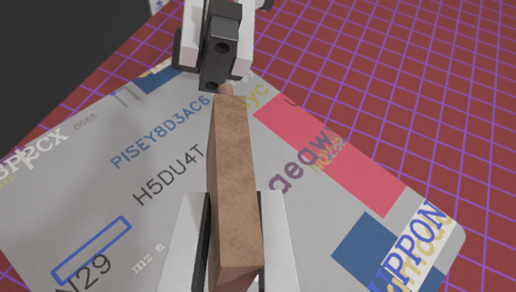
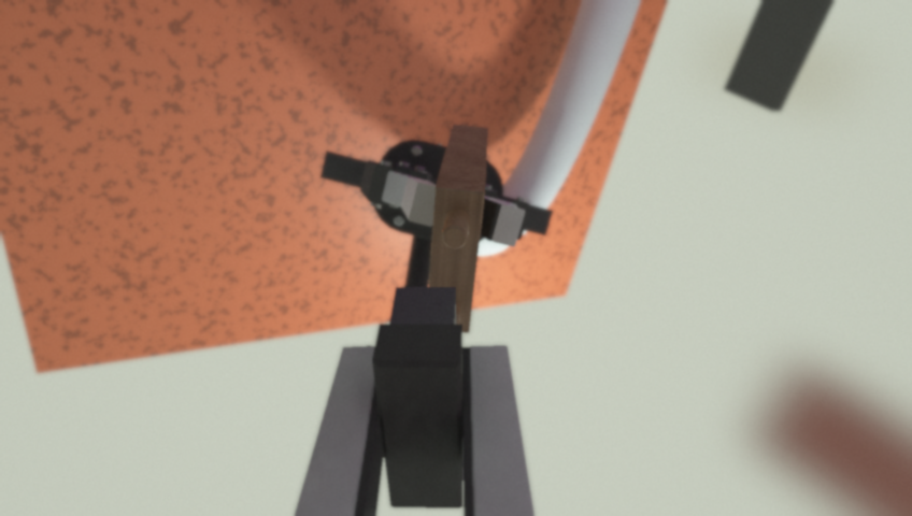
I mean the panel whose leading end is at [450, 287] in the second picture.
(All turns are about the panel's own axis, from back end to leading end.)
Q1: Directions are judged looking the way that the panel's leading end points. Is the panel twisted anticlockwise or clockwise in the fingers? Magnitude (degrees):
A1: 11 degrees clockwise

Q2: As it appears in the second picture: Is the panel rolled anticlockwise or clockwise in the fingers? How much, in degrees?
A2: 11 degrees anticlockwise

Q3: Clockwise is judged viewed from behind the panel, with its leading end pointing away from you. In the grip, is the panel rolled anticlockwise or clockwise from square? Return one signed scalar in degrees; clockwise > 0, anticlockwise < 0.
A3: 11

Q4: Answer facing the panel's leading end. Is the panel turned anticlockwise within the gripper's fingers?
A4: Yes

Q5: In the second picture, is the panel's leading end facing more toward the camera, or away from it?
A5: Toward
